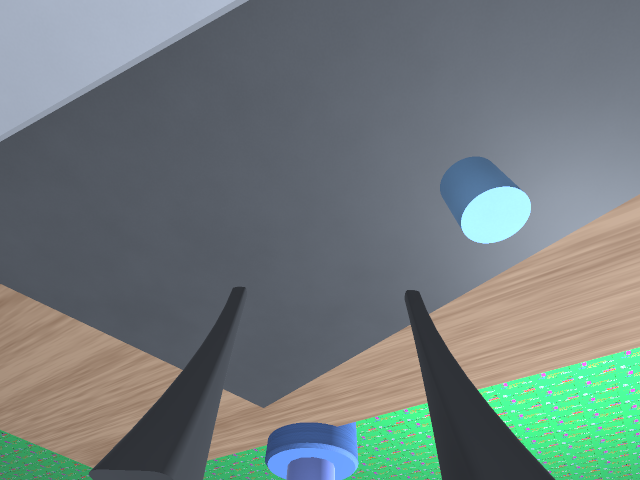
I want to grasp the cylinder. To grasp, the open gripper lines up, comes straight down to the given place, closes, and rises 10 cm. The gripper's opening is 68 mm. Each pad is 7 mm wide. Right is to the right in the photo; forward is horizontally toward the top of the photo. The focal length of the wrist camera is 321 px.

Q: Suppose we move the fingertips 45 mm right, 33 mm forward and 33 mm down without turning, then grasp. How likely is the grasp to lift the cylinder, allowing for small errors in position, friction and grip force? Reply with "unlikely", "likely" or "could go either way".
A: could go either way

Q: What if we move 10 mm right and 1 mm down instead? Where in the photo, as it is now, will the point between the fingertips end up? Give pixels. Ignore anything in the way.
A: (347, 291)

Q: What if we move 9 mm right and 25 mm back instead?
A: (343, 331)

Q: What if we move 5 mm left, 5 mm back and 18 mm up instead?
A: (312, 334)

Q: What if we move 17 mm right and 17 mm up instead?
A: (369, 325)
